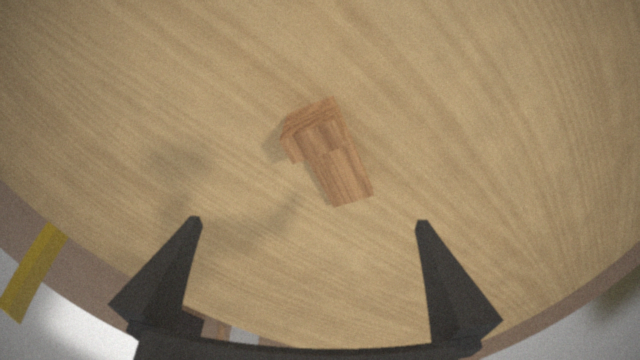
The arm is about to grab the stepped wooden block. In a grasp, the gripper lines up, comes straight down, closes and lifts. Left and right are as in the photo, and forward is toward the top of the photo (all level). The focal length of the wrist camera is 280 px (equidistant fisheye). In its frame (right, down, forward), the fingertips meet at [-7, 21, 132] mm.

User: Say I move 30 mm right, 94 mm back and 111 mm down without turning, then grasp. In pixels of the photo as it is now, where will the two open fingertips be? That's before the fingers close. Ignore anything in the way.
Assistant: [292, 205] and [398, 206]

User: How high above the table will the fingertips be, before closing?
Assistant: 22 mm

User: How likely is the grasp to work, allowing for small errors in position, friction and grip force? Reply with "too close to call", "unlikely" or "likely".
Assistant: unlikely

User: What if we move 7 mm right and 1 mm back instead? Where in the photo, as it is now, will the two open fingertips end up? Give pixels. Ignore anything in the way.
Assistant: [213, 222] and [428, 225]

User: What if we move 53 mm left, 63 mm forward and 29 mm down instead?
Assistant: [112, 92] and [308, 73]

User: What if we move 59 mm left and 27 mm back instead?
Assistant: [135, 243] and [298, 256]

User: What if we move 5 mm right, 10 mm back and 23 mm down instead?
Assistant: [225, 204] and [411, 206]

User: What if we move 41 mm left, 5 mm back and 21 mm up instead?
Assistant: [127, 250] and [333, 267]

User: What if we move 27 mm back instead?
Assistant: [214, 252] and [404, 257]

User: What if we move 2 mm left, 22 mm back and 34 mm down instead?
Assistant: [224, 205] and [393, 208]

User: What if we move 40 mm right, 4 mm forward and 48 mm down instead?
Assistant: [287, 160] and [456, 163]
